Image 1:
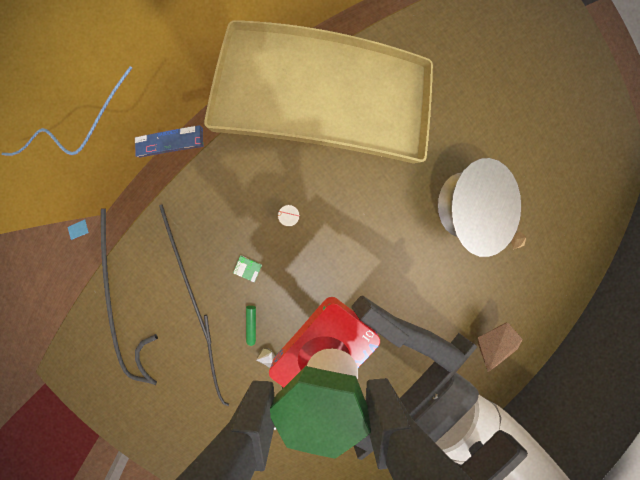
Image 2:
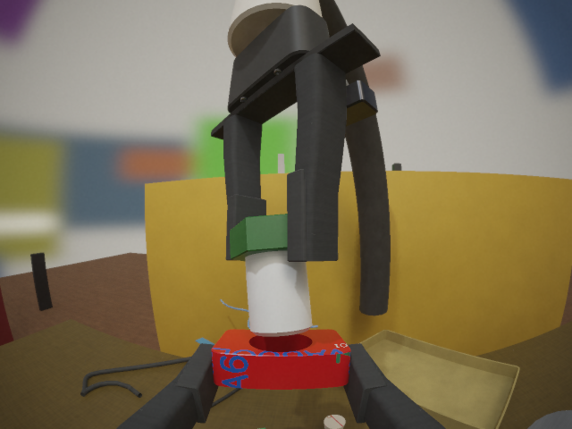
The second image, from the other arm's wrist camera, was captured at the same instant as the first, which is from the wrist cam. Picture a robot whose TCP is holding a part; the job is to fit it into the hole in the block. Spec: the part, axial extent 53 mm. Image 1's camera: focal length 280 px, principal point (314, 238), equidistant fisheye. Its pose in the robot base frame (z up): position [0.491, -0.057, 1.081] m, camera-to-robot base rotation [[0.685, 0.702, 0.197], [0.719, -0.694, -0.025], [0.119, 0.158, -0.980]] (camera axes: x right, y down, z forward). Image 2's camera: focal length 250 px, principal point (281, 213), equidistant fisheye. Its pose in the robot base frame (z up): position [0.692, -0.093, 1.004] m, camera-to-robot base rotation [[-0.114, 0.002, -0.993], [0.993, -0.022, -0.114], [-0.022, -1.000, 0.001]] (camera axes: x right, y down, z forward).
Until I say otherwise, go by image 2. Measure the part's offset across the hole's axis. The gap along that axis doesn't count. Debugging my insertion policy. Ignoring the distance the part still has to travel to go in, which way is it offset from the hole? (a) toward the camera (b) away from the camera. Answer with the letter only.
a
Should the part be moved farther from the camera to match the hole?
Yes
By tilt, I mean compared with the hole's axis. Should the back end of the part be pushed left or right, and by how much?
Right, 5.0°
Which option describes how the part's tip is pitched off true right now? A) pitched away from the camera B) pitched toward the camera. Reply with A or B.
B
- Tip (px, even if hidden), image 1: (332, 370)
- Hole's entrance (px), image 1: (324, 360)
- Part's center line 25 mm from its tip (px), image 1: (326, 391)
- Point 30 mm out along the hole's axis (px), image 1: (325, 385)
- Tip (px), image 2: (281, 331)
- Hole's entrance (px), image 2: (280, 341)
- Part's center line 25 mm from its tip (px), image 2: (277, 281)
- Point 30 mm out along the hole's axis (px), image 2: (280, 284)
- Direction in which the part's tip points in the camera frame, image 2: [0.09, 0.94, -0.32]
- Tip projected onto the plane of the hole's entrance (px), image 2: (281, 344)
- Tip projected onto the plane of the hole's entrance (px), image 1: (332, 364)
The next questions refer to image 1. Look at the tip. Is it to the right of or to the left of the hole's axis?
Right
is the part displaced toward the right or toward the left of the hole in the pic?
toward the right
